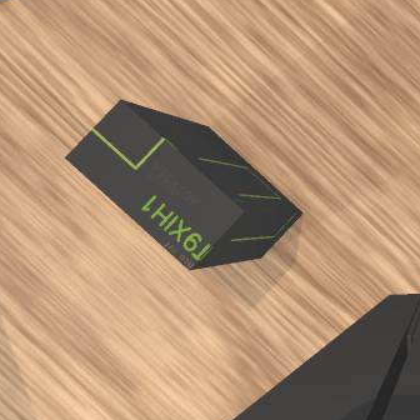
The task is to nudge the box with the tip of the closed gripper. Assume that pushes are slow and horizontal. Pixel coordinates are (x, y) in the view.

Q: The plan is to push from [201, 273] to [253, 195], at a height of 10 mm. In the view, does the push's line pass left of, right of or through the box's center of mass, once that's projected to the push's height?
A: Right of it

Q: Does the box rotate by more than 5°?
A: Yes
